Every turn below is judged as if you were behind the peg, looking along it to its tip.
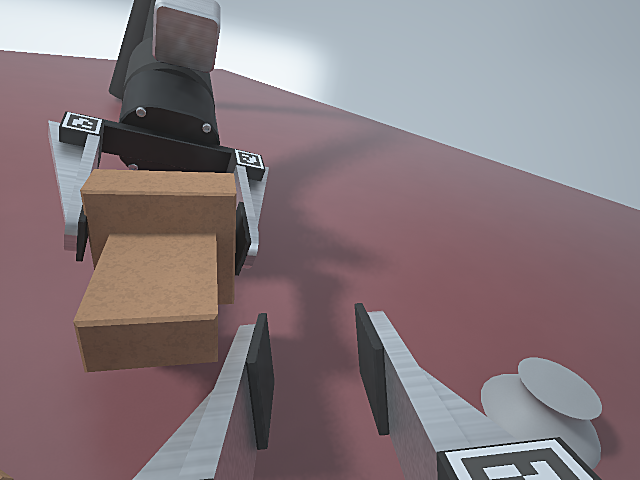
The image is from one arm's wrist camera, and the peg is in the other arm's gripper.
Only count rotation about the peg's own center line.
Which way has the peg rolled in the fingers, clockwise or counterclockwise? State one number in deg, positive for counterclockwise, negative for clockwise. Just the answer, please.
-12
